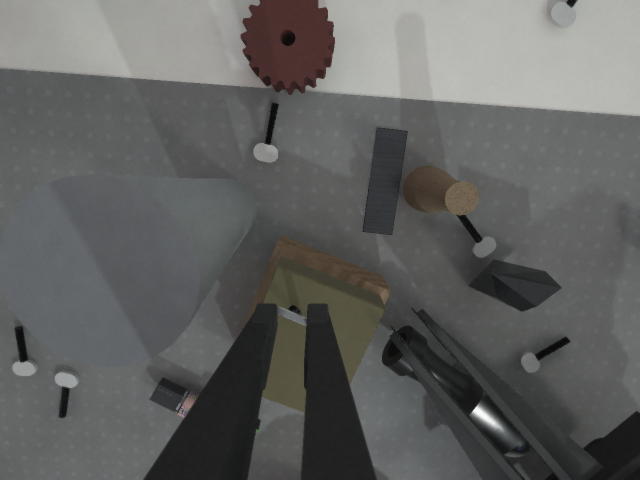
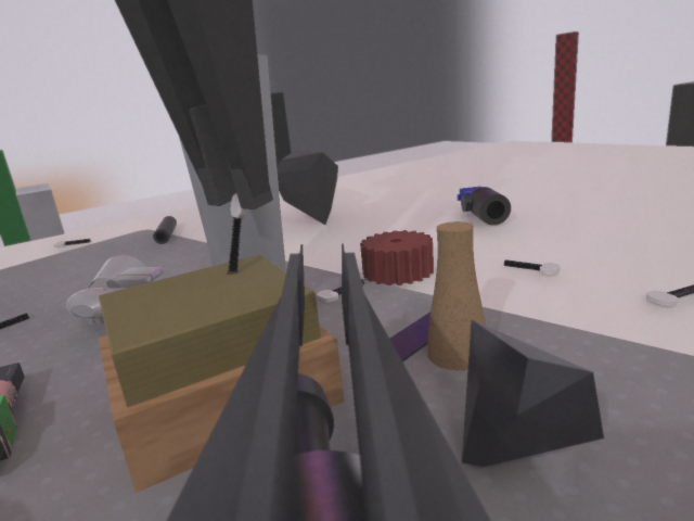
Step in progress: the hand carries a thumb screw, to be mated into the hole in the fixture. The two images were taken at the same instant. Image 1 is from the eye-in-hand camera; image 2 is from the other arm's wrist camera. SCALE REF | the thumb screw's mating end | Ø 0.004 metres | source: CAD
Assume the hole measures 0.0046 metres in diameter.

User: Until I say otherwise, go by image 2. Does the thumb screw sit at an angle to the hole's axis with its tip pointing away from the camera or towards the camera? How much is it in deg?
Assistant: towards, 13.0°
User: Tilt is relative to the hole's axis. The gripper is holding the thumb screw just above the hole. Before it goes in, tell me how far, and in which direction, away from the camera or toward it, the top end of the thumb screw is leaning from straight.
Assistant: 13.0 degrees, away from the camera
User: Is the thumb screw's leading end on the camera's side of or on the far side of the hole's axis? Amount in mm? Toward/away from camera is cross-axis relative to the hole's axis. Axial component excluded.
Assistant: camera's side, 2 mm
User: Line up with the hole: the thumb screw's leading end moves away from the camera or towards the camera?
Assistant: away
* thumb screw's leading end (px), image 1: (297, 313)
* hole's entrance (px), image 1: (293, 310)
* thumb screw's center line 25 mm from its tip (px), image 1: (292, 315)
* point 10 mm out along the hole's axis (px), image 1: (291, 319)
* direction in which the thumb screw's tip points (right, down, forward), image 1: [0.02, 0.15, 0.99]
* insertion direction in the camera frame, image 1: [0.00, -0.20, 0.98]
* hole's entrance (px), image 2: (232, 272)
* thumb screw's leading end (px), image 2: (232, 271)
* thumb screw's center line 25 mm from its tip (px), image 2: (238, 206)
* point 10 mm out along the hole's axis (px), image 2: (227, 247)
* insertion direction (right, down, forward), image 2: [0.10, 0.94, 0.33]
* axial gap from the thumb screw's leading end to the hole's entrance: 1 mm
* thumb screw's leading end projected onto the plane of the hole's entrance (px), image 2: (233, 274)
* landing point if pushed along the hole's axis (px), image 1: (297, 312)
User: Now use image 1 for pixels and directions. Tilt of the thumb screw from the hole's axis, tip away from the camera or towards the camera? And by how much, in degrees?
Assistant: away, 19.6°
